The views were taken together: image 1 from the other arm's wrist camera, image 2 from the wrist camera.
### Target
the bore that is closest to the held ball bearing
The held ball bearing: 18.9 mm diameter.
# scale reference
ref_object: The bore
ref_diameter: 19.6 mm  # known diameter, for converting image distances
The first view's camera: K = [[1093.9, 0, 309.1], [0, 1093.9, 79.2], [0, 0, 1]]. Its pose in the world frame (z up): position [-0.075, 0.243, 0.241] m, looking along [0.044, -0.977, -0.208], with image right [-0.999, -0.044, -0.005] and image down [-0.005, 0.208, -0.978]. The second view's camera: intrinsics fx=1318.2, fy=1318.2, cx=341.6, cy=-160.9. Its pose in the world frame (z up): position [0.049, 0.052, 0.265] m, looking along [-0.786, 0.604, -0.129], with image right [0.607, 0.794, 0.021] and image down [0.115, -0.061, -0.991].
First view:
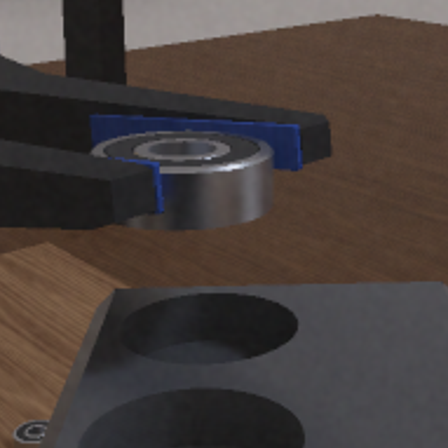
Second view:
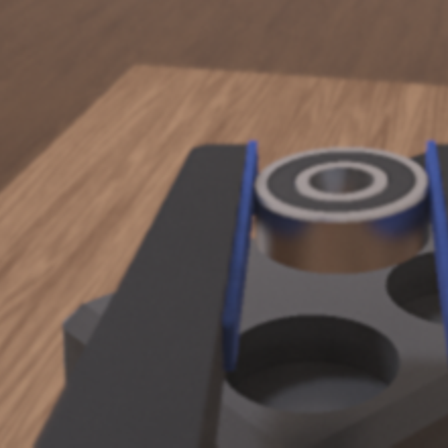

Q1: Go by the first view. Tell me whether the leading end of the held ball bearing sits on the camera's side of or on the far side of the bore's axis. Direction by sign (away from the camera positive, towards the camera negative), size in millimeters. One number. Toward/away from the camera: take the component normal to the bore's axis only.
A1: -3
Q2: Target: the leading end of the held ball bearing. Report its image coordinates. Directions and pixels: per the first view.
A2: (182, 204)
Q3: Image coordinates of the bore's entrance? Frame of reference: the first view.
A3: (208, 325)
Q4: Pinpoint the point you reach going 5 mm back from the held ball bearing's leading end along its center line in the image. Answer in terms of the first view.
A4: (182, 157)
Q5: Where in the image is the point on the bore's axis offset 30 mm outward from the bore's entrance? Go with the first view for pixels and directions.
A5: (201, 53)
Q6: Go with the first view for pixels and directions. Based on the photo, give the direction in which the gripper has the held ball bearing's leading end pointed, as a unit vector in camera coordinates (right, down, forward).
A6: [-0.01, 0.99, 0.16]
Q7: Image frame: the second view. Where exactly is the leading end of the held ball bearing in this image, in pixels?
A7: (342, 232)
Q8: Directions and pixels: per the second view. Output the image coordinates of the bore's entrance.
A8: (310, 360)
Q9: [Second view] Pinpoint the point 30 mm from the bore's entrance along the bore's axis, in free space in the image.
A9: (309, 96)
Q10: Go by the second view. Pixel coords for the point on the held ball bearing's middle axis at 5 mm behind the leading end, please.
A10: (341, 188)
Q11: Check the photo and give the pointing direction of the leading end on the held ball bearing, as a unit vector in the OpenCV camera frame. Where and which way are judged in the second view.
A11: [0.03, 0.99, 0.15]
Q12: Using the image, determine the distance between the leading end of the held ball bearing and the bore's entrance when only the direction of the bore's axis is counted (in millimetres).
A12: 15
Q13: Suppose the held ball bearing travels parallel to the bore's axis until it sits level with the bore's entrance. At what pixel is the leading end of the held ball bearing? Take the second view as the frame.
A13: (342, 358)
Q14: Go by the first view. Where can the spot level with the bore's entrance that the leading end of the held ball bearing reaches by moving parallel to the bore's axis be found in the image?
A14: (187, 336)
